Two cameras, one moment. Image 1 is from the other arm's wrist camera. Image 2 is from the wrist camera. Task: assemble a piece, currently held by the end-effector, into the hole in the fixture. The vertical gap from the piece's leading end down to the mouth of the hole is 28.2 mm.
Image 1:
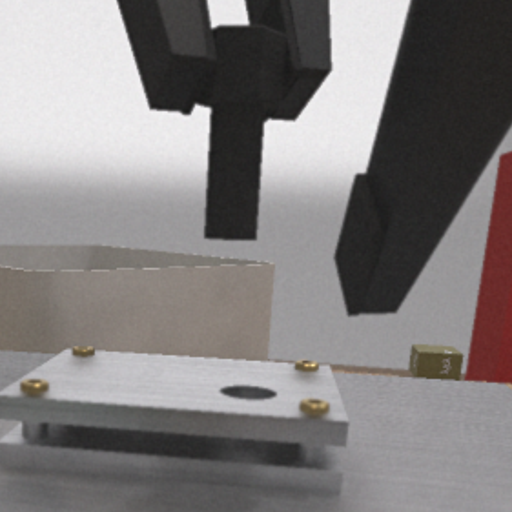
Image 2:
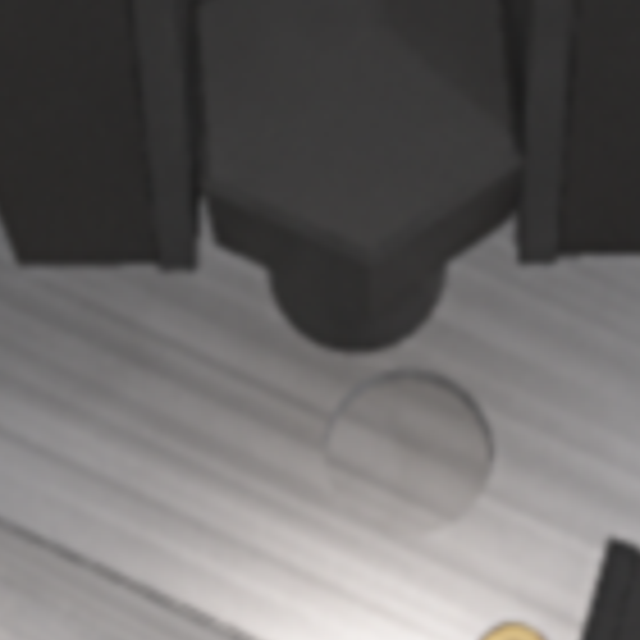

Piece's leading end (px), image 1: [230, 239]
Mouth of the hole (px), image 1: [248, 392]
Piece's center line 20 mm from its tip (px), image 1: [236, 124]
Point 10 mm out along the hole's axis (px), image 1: [252, 340]
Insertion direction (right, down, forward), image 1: [-0.03, 0.96, 0.28]
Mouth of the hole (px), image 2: [408, 451]
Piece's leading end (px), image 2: [356, 265]
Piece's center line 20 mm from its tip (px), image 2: [355, 170]
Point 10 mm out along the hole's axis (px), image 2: [411, 426]
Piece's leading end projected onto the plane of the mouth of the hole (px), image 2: [358, 361]
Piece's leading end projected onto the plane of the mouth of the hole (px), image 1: [221, 385]
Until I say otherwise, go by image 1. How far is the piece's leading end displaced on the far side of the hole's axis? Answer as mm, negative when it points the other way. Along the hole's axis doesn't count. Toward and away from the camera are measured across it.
+4.2
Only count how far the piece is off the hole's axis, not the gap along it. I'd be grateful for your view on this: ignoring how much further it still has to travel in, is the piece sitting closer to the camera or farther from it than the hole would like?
farther
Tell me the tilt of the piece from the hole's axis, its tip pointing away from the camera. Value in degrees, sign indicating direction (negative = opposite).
0
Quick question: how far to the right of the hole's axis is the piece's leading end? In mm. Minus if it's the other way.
-5.3
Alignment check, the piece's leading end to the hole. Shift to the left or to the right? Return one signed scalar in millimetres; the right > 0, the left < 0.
+5.3
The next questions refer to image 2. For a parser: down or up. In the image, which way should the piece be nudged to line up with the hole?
down
